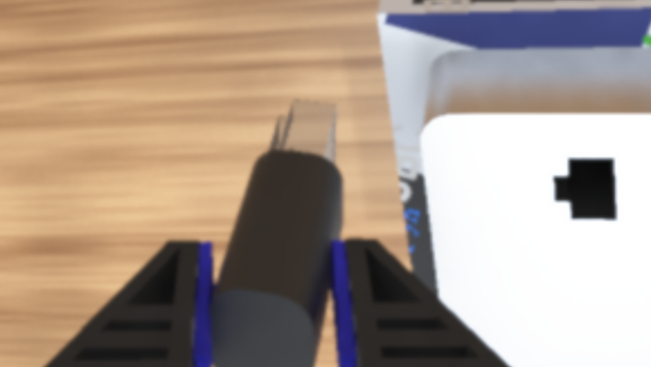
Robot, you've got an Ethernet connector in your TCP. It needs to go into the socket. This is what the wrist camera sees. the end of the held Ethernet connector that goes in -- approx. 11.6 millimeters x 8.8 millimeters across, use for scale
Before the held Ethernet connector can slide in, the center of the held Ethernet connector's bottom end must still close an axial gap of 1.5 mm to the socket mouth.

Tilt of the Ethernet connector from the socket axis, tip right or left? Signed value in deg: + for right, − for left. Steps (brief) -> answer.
Tip at (314, 131)
30 mm back along its center line: (278, 273)
If it were straight, that would be at (278, 273)
The difference has a component of 0.1 px right
At about 7.66 px/mm, that's 0.1 / 7.66 = 0.0 mm
Its rear end leans asin(0.0 / 30) = 0° that way
=> 0

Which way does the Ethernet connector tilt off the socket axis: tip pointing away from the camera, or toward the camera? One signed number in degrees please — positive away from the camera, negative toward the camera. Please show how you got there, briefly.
If it were straight, the Ethernet connector would be seen about 39° from end-on
It's seen about 38° from end-on
Its rear end leans 39 - 38 = 1° toward the camera, so its tip points away from the camera
=> +1

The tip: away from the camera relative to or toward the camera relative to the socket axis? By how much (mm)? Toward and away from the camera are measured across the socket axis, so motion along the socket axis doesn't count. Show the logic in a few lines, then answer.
Tip at (314, 131), socket at (592, 189)
Gap along the axis ≈ 1.5 mm
Pushed straight in, it lands at (316, 125)
Its miss has a component of 29.2 px toward the camera
Scale that way ≈ 5.28 px/mm
Offset = 29.2 / 5.28 = 5.5 mm
=> toward, 5.5 mm

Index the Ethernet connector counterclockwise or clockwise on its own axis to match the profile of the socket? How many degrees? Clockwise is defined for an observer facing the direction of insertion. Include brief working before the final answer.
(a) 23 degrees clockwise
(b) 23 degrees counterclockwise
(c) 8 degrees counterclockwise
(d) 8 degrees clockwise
Across its tip, its midline runs from (286, 127) to (343, 134)
Matched to the socket, that would run from (286, 131) to (343, 131)
So it's rolled about 8° clockwise
=> c
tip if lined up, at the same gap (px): (593, 195)
